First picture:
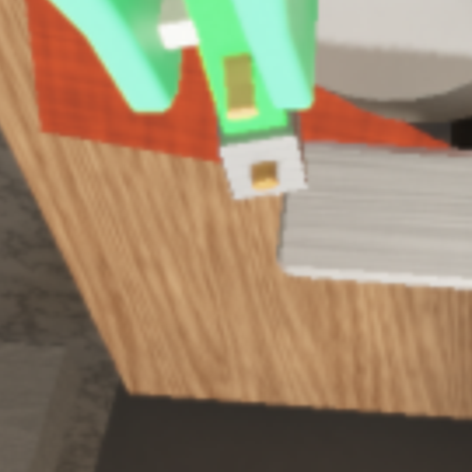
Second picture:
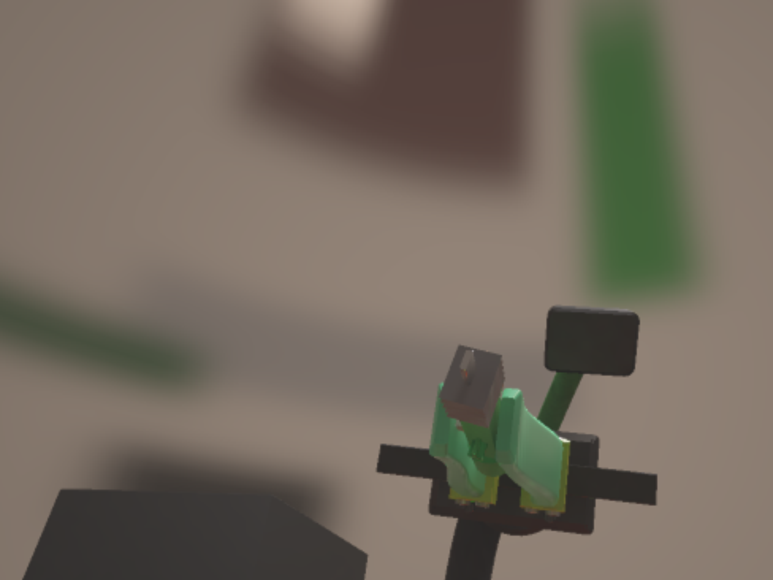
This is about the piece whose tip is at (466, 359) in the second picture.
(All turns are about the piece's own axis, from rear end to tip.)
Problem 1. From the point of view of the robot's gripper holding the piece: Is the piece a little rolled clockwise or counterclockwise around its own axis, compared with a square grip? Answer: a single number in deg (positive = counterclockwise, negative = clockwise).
10
